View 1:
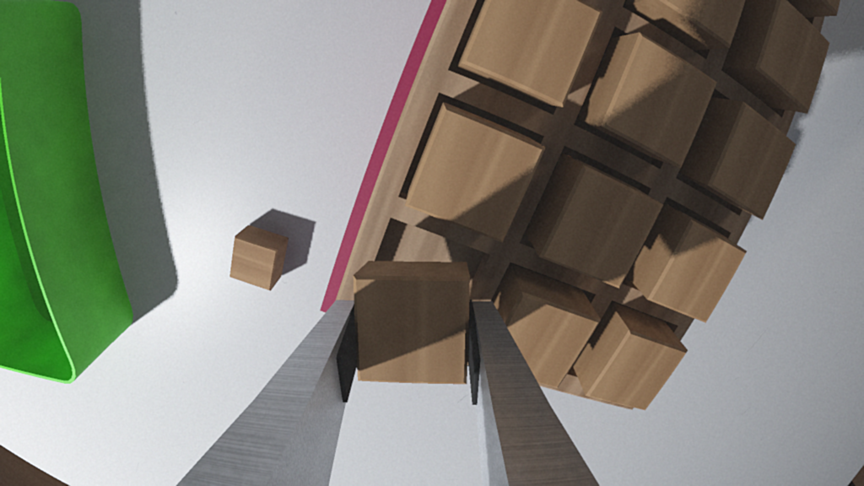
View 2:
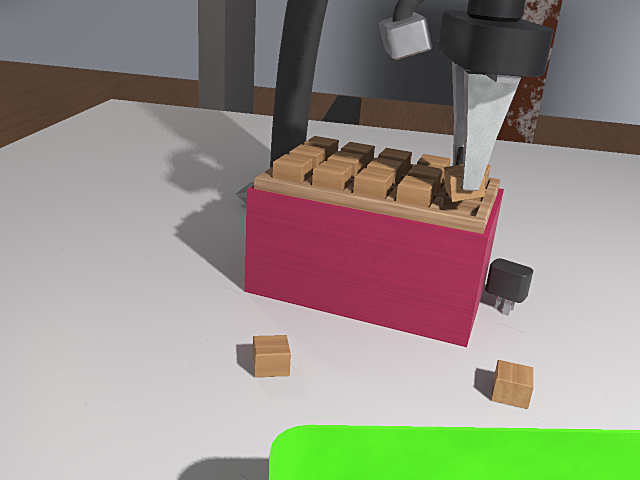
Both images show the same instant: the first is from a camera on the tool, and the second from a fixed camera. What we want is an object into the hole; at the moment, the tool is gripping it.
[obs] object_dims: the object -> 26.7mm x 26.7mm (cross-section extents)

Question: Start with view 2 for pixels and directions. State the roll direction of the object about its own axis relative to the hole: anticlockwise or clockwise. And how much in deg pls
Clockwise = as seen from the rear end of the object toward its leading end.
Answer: Anticlockwise, 21 degrees
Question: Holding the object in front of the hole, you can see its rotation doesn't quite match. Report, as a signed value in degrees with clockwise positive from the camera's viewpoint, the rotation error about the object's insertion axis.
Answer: -21 degrees
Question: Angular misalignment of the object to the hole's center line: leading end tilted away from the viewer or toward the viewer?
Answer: Away
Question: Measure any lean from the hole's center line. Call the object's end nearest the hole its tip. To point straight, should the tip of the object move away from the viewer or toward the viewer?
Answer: toward
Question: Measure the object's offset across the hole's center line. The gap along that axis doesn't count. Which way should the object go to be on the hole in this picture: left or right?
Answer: left
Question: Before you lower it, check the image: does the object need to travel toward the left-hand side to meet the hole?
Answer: Yes
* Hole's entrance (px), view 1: (422, 281)
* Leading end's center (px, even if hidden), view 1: (417, 308)
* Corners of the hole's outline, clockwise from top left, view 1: (390, 217), (490, 254), (450, 338), (357, 306)
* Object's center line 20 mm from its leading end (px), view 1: (411, 331)
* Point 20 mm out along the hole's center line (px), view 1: (419, 314)
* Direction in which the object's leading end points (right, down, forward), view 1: [0.04, -0.13, 0.99]
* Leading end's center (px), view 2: (464, 193)
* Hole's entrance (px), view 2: (459, 206)
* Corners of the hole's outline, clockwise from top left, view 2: (444, 197), (480, 204), (475, 216), (437, 209)
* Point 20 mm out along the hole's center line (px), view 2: (463, 183)
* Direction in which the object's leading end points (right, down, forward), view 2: [0.16, 0.89, 0.44]
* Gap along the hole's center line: 11.9 mm
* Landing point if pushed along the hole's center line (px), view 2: (462, 207)
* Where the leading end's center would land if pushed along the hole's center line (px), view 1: (419, 289)
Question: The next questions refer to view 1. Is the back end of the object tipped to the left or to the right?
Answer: left
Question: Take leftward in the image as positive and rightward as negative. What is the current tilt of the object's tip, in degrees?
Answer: -3°
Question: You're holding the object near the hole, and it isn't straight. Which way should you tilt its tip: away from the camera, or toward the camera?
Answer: toward
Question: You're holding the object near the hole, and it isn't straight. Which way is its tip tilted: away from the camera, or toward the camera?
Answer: away
